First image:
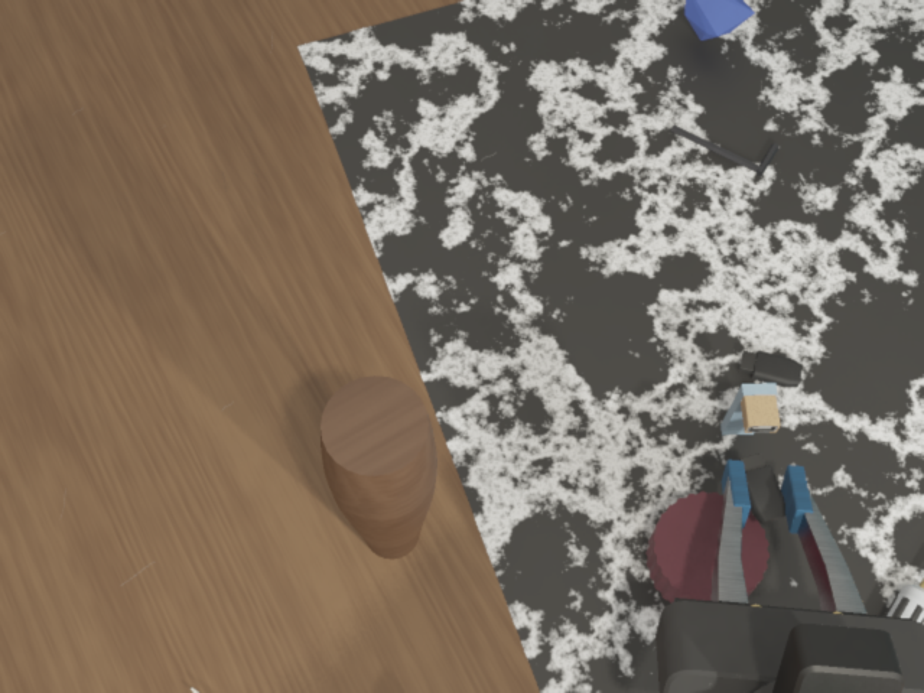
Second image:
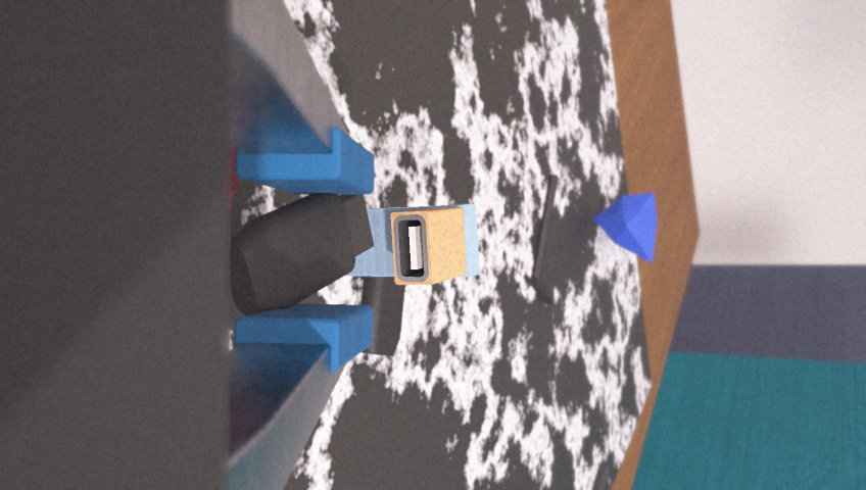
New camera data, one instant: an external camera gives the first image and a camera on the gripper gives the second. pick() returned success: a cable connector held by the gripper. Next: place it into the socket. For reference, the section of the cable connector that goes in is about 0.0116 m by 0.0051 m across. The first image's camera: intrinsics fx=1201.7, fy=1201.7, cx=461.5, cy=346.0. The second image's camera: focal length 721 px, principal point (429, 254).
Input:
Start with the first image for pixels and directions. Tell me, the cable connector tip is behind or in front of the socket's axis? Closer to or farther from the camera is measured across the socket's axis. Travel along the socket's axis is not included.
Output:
behind

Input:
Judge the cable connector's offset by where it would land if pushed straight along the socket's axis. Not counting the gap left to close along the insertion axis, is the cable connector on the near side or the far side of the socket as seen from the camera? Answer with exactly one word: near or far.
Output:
far

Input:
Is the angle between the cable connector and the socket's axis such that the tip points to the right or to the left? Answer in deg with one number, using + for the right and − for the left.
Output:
-12

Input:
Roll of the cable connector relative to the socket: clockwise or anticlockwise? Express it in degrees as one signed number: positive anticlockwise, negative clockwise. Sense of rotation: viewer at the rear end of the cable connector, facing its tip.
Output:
-1

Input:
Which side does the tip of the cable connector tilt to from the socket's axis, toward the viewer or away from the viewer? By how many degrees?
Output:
toward, 9 deg

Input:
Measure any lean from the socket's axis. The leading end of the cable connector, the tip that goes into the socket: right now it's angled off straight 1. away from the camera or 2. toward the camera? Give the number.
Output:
2
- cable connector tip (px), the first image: (749, 456)
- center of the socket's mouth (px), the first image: (762, 429)
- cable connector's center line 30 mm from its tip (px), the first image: (771, 514)
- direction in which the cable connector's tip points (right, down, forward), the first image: [-0.27, -0.90, 0.33]
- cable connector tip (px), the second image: (359, 219)
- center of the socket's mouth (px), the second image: (411, 248)
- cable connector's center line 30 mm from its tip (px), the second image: (250, 274)
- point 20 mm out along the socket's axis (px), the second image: (356, 258)
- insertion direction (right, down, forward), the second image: [0.50, -0.11, 0.86]
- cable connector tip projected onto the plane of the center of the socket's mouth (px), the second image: (394, 215)
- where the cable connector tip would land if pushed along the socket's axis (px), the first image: (746, 432)

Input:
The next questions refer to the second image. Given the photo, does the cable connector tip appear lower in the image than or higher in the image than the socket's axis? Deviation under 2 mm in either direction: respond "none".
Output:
higher

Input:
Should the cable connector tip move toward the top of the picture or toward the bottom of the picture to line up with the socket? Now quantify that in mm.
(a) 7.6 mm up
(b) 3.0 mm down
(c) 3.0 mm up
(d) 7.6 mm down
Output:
d
